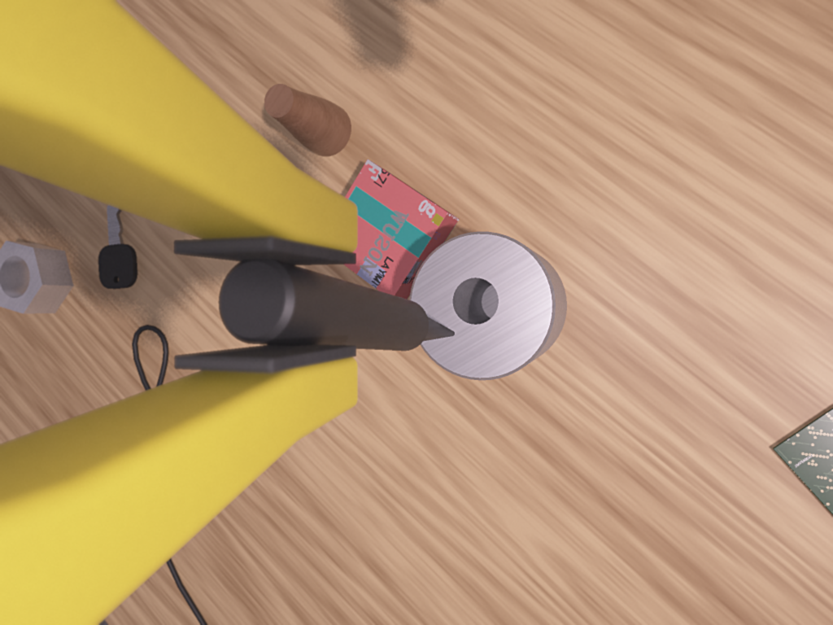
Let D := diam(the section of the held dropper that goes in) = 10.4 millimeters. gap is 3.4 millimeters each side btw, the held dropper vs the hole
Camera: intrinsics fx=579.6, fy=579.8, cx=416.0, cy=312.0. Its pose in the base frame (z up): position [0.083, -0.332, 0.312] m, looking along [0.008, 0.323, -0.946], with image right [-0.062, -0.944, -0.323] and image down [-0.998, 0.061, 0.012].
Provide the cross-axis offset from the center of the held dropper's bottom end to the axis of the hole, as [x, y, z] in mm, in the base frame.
[11.2, -7.5, 0.0]
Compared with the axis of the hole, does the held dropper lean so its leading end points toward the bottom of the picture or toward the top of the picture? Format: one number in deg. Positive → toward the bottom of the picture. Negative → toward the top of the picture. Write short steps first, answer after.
Leading end at [452, 333]
50 mm back along its center line: [405, 325]
If it were straight, that would be at [404, 341]
The difference has a component of 16.4 px toward the top of the picture
At about 3.6 px/mm, that's 16.4 / 3.6 = 4.6 mm
Its back end leans asin(4.6 / 50) = 5° that way, so its leading end points toward the bottom of the picture
Answer: +5
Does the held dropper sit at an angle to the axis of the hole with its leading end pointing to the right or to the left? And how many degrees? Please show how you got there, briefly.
Leading end at [452, 333]
50 mm back along its center line: [405, 325]
If it were straight, that would be at [404, 341]
The difference has a component of 0.8 px to the right
At about 3.39 px/mm, that's 0.8 / 3.39 = 0.2 mm
Its back end leans asin(0.2 / 50) = 0° that way
Answer: 0°
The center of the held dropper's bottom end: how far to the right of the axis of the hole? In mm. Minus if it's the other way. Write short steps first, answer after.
Leading end at [452, 333], hole at [475, 301]
Gap along the axis ≈ 7.7 mm
Pushed straight in, it lands at [457, 332]
Its miss has a component of 17.8 px to the left
Scale that way ≈ 2.64 px/mm
Offset = 17.8 / 2.64 = 6.7 mm
Answer: -6.7
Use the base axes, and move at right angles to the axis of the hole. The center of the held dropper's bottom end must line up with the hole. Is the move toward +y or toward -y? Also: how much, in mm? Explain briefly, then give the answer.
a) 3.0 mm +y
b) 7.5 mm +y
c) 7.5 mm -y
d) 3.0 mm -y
Move to the right ≈ 6.7 mm, along [-0.07, -1.00, 0.00]
Move toward the bottom of the picture ≈ -11.6 mm, along [-1.00, 0.07, 0.00]
y: 6.7 × -1.0 + -11.6 × 0.07 = -7.5 mm
Answer: c
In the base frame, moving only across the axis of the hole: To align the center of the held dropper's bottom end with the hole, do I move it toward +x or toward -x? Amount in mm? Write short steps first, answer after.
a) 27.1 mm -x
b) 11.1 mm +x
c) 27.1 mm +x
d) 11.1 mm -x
Move to the right ≈ 6.7 mm, along [-0.07, -1.00, 0.00]
Move toward the bottom of the picture ≈ -11.6 mm, along [-1.00, 0.07, 0.00]
x: 6.7 × -0.07 + -11.6 × -1.0 = 11.1 mm
Answer: b
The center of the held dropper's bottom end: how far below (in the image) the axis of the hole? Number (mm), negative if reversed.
+11.6
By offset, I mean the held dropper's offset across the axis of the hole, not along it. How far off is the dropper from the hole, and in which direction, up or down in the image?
11.6 mm down
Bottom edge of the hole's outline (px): [475, 324]
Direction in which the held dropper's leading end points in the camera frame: [0.32, 0.08, 0.95]
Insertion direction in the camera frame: [0.32, -0.01, 0.95]
